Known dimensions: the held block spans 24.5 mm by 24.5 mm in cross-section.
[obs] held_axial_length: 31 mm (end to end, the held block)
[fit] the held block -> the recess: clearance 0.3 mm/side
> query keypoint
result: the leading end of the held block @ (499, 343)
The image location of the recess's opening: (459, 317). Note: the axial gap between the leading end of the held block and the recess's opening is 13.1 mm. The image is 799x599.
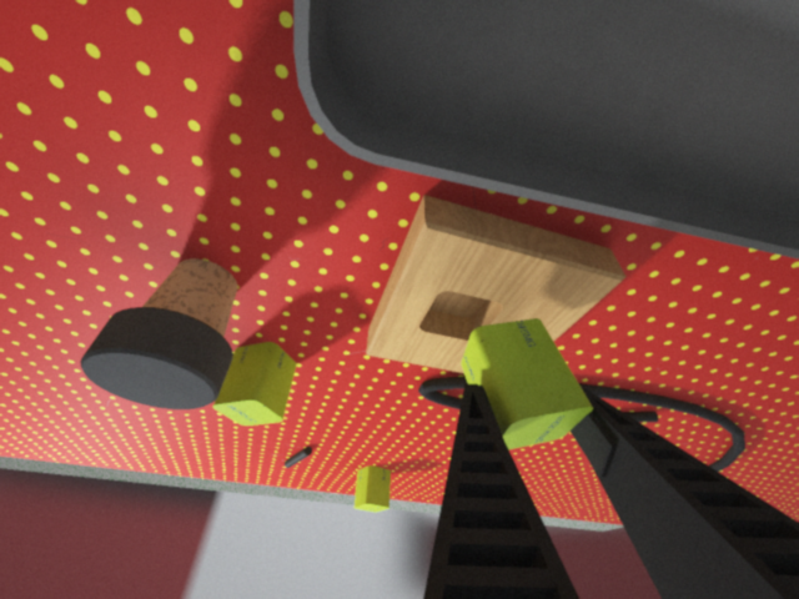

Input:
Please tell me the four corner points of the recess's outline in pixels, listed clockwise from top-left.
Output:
(440, 288), (506, 304), (475, 342), (416, 330)
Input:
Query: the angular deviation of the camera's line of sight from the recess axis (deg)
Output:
52°
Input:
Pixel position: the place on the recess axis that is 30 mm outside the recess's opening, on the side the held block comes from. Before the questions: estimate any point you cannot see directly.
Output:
(467, 392)
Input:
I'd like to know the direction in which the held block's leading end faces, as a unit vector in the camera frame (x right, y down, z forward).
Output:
[-0.20, -0.74, 0.64]
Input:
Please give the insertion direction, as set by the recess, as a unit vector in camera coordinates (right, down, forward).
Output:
[0.03, -0.75, 0.66]
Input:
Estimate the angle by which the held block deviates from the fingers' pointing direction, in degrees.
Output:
29°
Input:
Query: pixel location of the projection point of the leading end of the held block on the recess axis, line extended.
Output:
(462, 347)
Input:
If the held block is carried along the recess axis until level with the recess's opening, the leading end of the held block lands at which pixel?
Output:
(493, 314)
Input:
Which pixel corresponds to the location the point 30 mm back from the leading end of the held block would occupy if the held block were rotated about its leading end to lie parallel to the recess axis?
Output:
(516, 430)
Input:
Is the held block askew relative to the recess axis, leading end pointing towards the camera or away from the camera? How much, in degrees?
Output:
towards, 4°
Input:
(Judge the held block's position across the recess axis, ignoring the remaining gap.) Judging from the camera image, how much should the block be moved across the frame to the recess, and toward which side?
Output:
12.5 mm toward the left
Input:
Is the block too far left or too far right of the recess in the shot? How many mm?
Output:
Right, 12.5 mm
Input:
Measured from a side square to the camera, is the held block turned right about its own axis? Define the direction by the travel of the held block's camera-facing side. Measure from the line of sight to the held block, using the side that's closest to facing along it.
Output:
yes
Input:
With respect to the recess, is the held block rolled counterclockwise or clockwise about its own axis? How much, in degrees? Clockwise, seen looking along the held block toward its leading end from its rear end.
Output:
counterclockwise, 14°
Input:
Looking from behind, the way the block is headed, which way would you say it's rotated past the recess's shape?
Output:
Counterclockwise.
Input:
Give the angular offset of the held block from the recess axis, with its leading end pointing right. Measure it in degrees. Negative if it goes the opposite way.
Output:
-13
